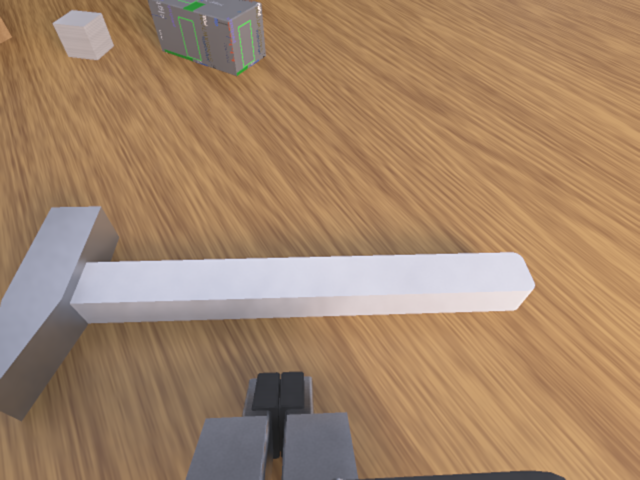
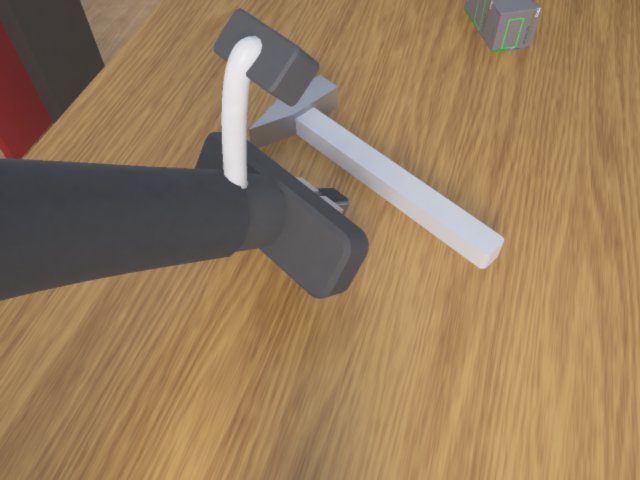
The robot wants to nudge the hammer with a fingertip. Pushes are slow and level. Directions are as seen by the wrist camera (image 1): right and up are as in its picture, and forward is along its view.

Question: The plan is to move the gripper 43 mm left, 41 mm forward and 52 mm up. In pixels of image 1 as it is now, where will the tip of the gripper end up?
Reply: (205, 264)

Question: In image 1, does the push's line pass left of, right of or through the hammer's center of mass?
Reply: Right of it

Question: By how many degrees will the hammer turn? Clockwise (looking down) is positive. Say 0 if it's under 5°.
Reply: -26
